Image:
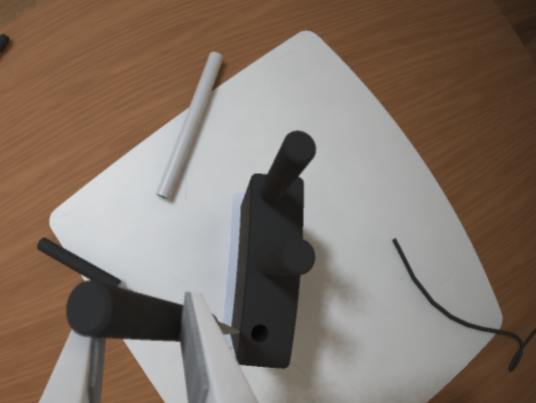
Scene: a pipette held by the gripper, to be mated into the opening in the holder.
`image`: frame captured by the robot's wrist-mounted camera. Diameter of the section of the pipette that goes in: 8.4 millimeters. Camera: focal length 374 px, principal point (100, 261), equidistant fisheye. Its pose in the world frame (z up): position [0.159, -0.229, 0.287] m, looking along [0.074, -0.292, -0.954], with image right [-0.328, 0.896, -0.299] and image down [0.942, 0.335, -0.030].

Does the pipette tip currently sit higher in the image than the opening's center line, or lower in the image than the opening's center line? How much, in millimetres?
Higher, 1.4 mm

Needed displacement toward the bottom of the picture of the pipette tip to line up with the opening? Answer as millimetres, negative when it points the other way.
1.4

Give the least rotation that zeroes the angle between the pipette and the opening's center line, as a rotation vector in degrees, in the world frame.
[-20, 4, 0]

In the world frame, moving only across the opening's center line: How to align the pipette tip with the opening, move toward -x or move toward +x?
-x

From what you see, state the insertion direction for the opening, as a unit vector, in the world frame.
[0.00, 0.00, -1.00]

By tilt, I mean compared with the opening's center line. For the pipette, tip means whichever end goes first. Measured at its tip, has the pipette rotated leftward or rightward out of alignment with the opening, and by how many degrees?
Rightward, 17°

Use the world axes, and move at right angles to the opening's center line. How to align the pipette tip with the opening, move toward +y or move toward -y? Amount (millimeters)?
+y, 11.7 mm

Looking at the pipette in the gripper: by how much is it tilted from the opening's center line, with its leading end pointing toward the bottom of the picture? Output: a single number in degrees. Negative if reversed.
10

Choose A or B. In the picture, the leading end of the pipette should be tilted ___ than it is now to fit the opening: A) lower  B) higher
B

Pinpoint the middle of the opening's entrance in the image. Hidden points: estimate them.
(259, 333)

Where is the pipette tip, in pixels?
(237, 331)

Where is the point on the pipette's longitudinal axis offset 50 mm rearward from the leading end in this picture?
(208, 327)

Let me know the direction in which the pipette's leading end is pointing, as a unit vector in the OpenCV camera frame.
[0.56, 0.20, 0.80]

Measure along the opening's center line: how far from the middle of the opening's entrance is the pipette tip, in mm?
Hard to tell when looking along the axis: roughly 0 to 14 mm. A look from the side would settle it.

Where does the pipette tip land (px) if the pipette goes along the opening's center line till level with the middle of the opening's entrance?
(237, 330)

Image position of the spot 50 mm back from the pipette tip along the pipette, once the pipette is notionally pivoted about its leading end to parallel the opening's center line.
(245, 351)
